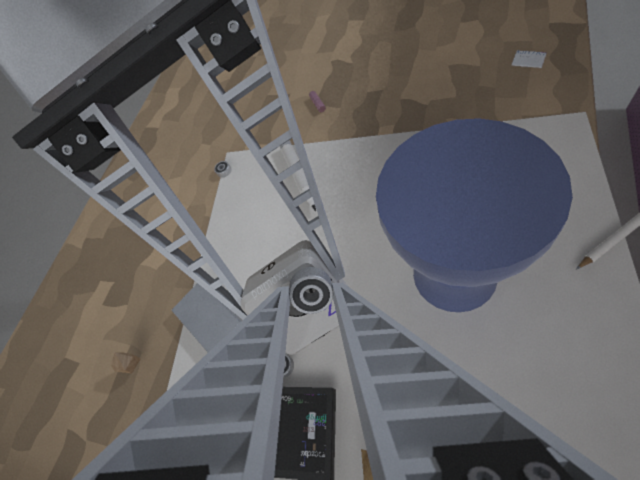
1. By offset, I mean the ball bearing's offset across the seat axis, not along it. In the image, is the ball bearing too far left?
No
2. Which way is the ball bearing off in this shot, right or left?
It's off to the right.
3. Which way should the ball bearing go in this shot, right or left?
It should go left.
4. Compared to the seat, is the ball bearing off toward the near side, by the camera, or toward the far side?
Toward the near side, 7 mm.
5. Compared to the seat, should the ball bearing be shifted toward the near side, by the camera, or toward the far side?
Toward the far side, 7 mm.
